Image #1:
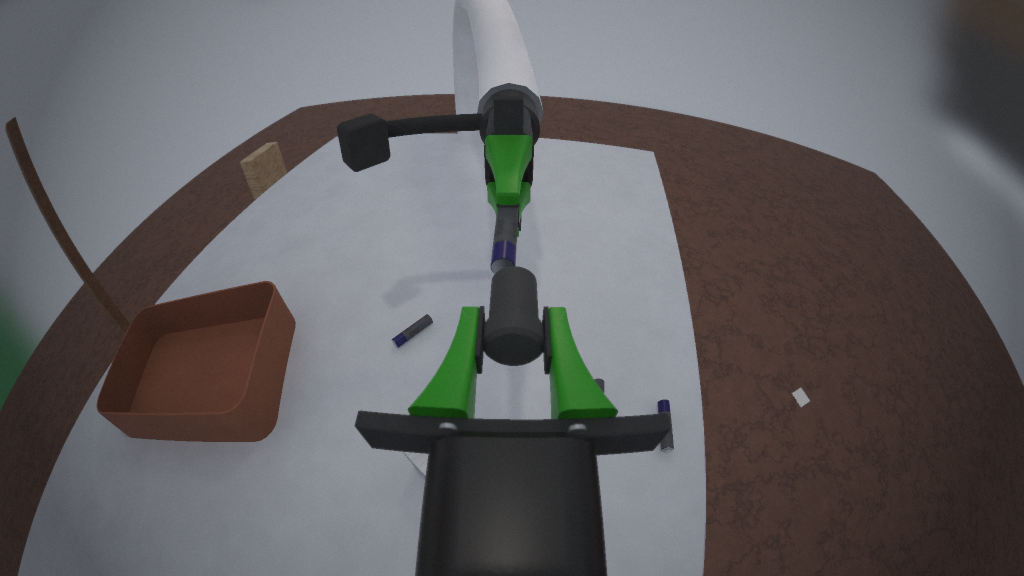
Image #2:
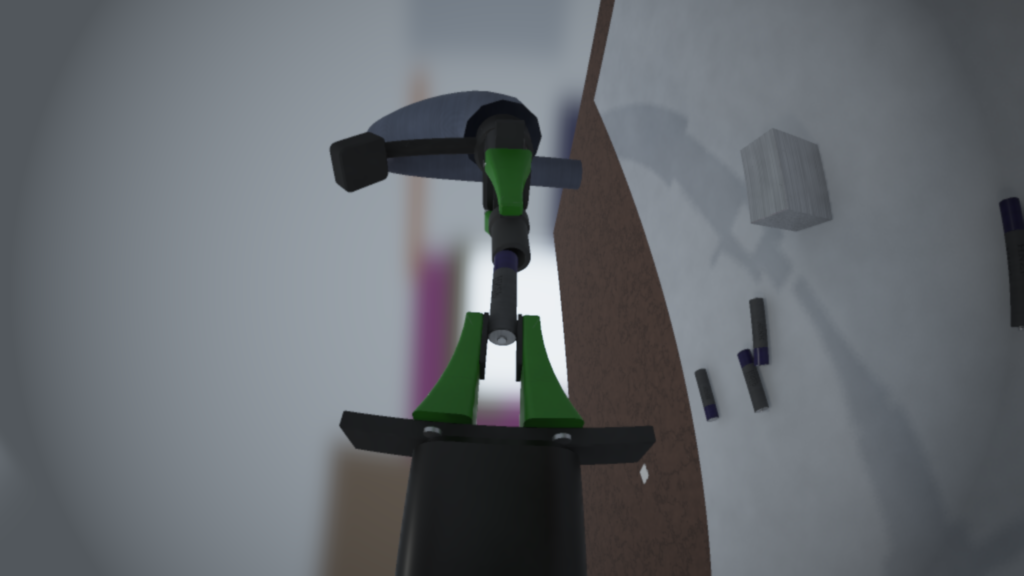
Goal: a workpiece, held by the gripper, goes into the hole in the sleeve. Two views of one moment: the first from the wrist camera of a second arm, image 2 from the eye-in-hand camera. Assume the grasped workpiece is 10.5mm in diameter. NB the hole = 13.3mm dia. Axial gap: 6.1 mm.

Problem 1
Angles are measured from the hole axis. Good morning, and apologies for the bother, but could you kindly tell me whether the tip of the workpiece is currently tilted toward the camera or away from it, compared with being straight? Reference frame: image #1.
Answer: Away

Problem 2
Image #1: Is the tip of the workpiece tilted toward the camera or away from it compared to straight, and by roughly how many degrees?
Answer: Away from the camera, 4°

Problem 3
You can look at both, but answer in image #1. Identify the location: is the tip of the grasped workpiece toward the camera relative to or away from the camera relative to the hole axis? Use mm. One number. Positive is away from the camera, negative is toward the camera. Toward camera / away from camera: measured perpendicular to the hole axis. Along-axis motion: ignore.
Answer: -2.8

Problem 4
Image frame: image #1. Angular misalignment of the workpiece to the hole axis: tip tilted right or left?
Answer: Left

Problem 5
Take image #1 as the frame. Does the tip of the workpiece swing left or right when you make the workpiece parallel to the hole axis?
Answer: Right
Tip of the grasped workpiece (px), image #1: [502, 267]
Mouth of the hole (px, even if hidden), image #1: [514, 282]
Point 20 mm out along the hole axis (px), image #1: [514, 252]
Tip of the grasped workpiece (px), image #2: [505, 259]
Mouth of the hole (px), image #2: [511, 258]
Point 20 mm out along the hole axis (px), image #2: [513, 288]
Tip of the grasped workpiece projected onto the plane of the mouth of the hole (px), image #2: [505, 250]
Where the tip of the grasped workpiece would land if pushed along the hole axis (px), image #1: [502, 277]

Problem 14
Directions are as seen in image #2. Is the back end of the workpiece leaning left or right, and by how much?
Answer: Left, 4°
